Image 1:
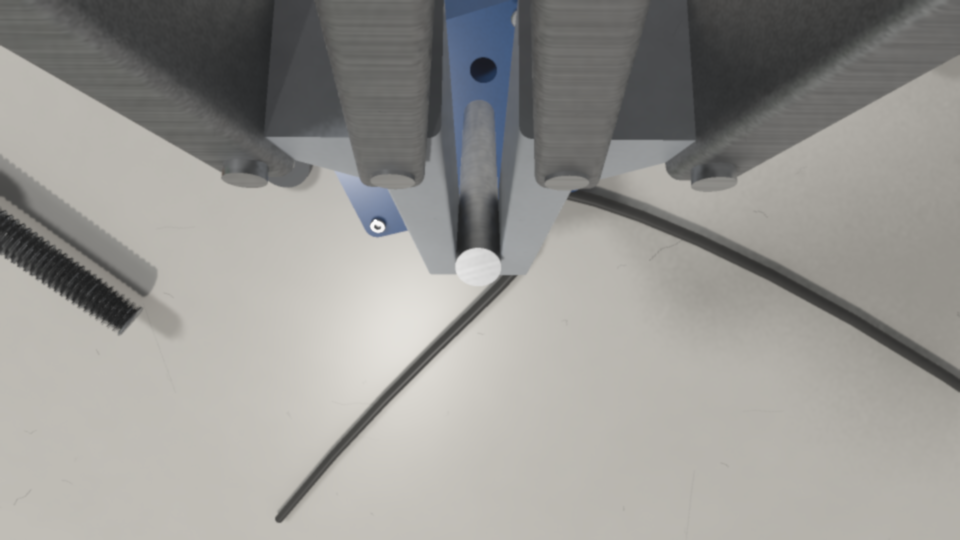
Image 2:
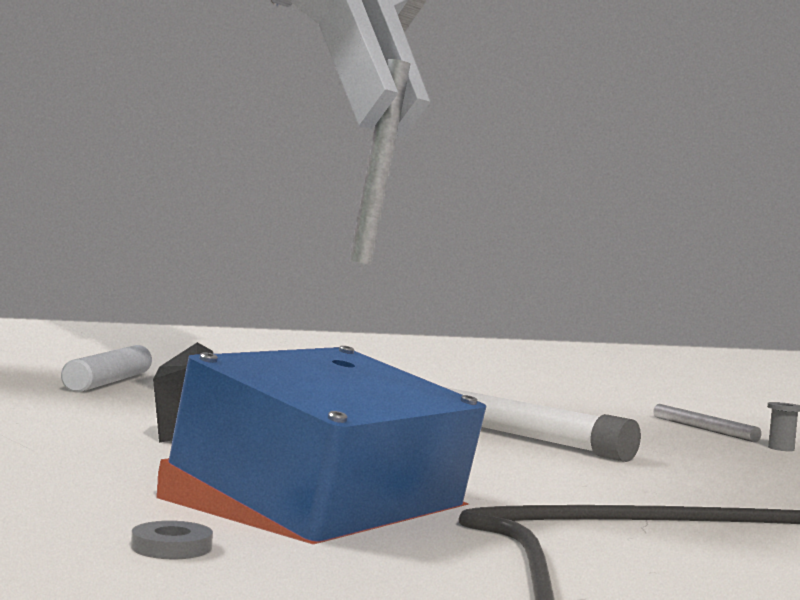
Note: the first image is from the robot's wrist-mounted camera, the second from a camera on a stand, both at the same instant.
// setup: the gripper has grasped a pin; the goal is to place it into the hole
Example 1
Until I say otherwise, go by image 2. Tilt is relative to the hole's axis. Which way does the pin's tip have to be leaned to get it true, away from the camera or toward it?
Away
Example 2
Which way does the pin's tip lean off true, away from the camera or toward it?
Toward
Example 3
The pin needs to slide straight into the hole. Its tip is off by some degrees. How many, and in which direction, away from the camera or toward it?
6 degrees, toward the camera.
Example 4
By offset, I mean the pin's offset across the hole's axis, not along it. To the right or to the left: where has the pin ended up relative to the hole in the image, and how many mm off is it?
To the left, 1.9 mm
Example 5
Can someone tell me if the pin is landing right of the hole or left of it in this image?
It's landing left of it.
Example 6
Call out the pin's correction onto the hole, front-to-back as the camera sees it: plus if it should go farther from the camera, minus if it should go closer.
-3.2 mm
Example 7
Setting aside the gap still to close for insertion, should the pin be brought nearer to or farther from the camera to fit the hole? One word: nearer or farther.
nearer
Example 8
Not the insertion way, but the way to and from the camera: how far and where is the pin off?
3.2 mm too far from the camera
